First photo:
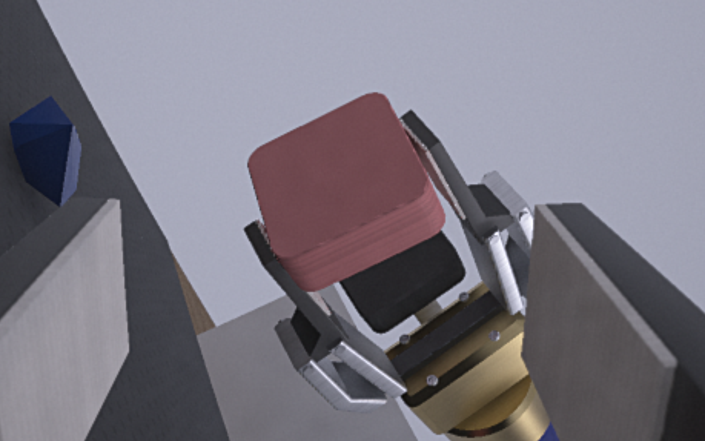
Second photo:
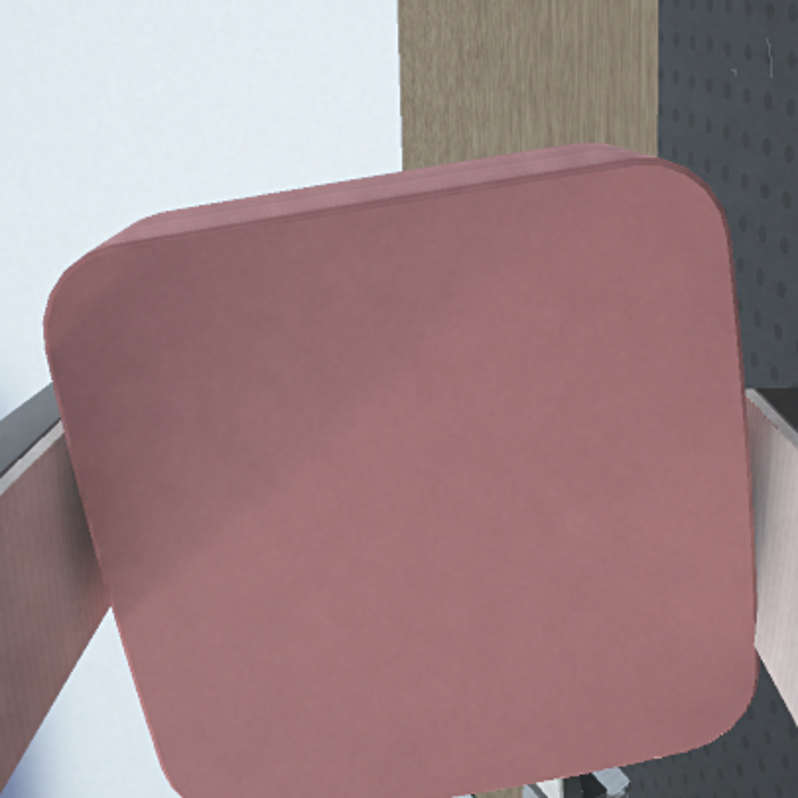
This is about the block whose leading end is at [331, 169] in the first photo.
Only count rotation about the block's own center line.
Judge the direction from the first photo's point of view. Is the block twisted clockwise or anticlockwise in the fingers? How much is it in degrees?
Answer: 10° clockwise
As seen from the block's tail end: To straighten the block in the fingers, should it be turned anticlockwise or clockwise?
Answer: clockwise
